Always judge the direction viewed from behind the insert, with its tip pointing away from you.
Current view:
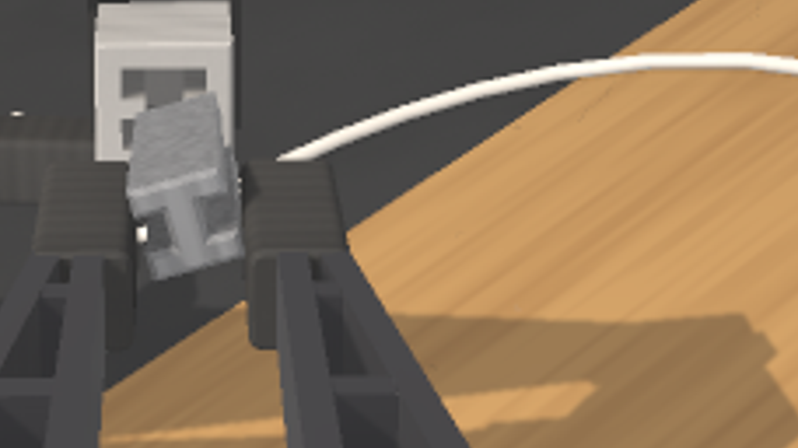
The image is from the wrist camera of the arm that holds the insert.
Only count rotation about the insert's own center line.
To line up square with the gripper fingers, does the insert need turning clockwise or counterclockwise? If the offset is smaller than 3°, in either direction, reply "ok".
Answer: Clockwise

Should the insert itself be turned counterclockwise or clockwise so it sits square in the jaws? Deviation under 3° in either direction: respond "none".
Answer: Clockwise

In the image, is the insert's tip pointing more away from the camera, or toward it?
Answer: Away
